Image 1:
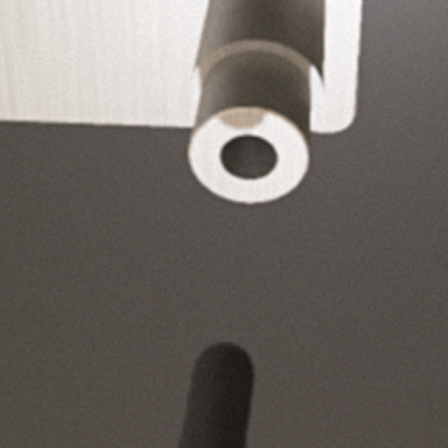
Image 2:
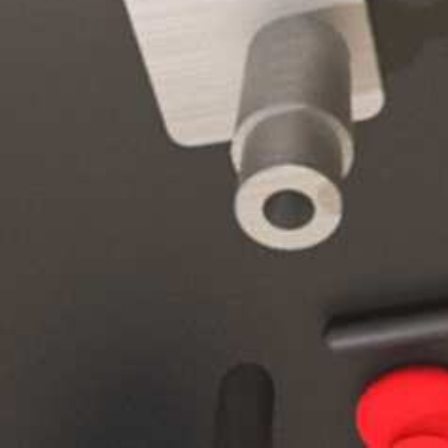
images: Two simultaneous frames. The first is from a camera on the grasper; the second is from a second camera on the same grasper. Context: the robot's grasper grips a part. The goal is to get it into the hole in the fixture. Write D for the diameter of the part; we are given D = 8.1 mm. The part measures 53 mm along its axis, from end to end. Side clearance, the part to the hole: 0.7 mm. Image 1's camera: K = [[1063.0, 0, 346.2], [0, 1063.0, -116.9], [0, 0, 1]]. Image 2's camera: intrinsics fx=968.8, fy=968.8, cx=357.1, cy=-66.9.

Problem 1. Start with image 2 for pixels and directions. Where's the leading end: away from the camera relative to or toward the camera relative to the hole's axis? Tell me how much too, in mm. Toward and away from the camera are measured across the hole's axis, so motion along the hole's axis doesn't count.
1 mm away

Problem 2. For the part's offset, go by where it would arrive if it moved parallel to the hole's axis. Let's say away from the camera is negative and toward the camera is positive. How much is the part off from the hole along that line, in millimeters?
-1 mm

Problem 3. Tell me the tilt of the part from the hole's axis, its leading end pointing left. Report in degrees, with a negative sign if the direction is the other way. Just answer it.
+1

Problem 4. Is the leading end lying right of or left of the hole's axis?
Left

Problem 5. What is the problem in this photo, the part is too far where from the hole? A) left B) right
A
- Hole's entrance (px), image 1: [248, 157]
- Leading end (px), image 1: [227, 350]
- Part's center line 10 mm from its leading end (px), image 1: [217, 416]
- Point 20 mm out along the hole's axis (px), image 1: [237, 252]
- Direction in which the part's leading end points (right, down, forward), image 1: [0.03, -0.42, 0.91]
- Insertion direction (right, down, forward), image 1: [0.00, -0.44, 0.90]
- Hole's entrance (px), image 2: [288, 210]
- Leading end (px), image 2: [248, 369]
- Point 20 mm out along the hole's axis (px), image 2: [283, 297]
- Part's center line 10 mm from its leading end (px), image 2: [243, 429]
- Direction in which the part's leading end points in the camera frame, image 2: [-0.04, -0.41, 0.91]
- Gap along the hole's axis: 33 mm
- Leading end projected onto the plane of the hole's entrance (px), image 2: [263, 213]
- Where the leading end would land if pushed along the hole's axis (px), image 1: [247, 179]
